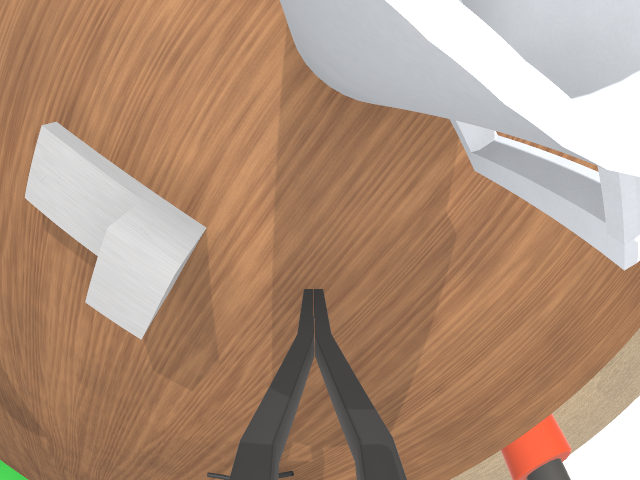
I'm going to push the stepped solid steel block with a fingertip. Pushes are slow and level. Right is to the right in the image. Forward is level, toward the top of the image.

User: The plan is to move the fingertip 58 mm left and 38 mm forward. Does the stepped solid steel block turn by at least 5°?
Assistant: Yes.

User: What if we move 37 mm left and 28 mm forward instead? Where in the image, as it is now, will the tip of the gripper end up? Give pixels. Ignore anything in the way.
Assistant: (224, 245)

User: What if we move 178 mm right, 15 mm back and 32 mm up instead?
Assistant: (620, 328)
